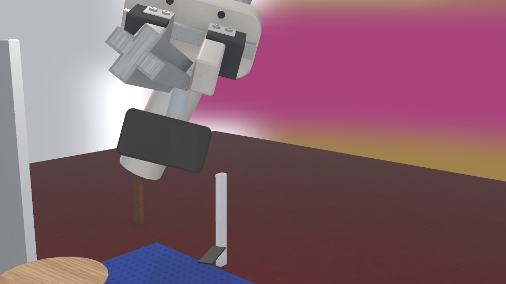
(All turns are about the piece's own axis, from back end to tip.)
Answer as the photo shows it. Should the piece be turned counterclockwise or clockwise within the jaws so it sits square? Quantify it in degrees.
25° counterclockwise
